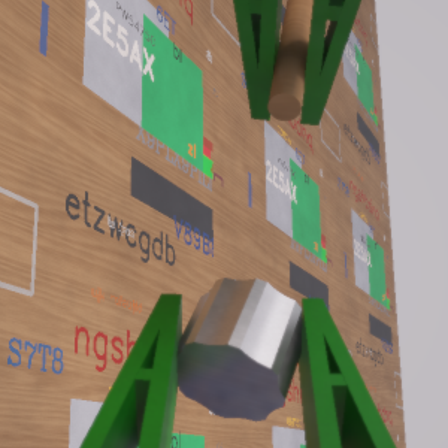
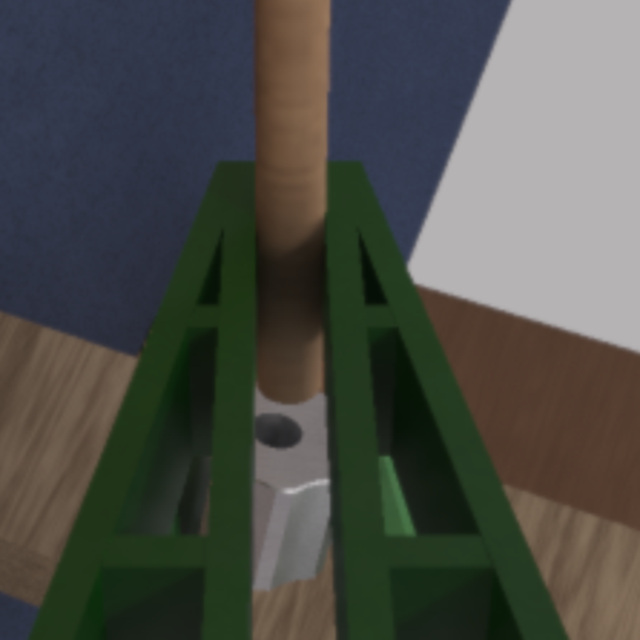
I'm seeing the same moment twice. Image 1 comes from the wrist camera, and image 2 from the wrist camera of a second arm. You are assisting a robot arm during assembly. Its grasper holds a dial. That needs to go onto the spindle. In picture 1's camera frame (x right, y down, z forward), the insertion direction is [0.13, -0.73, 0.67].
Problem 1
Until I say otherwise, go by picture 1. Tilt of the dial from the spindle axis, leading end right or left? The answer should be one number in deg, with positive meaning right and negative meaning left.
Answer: 10
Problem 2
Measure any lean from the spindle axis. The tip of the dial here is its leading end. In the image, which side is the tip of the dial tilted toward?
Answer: Right
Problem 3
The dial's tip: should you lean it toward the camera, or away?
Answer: toward
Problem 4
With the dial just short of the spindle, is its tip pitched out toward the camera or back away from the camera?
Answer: Back away from the camera
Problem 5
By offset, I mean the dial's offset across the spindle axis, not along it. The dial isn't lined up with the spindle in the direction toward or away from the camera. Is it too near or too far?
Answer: Too far
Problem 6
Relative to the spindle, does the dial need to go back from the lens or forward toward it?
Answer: Forward toward the lens, 27.4 mm.
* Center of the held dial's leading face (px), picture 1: [253, 317]
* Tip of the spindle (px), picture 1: [284, 107]
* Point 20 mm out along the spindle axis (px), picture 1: [274, 172]
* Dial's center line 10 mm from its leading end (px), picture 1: [238, 354]
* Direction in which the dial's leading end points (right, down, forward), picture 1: [0.31, -0.67, 0.68]
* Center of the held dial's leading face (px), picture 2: [276, 430]
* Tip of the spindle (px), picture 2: [289, 382]
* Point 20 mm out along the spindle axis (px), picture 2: [288, 521]
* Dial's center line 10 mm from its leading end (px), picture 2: [262, 488]
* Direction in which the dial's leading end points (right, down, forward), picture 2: [0.18, -0.86, -0.48]
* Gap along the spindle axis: 31.9 mm
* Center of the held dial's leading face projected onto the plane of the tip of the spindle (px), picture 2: [276, 229]
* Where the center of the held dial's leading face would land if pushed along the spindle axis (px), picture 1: [270, 207]
